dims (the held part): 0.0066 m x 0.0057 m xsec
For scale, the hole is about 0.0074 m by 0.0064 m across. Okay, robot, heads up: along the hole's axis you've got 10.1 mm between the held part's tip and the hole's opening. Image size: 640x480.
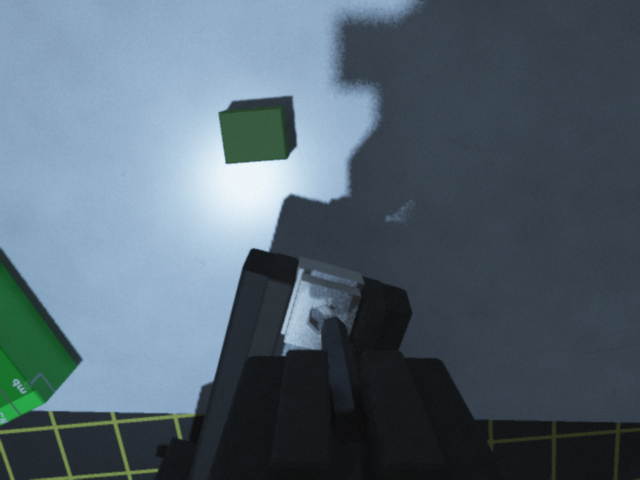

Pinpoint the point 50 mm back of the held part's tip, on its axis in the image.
(348, 422)
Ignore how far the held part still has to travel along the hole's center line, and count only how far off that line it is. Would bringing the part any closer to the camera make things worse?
Yes
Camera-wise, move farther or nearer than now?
Farther
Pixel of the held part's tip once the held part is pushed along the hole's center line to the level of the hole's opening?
(331, 315)
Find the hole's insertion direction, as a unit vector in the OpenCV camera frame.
[-0.01, -0.17, 0.99]
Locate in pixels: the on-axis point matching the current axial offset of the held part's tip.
(323, 332)
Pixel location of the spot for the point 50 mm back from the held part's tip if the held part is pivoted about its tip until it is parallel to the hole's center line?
(345, 432)
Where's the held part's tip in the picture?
(333, 327)
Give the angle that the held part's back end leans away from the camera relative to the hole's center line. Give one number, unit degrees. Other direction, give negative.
-1.9
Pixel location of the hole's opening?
(322, 319)
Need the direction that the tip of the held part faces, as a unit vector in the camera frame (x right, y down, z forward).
[-0.02, -0.14, 0.99]
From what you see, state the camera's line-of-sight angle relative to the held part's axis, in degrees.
17.5 deg
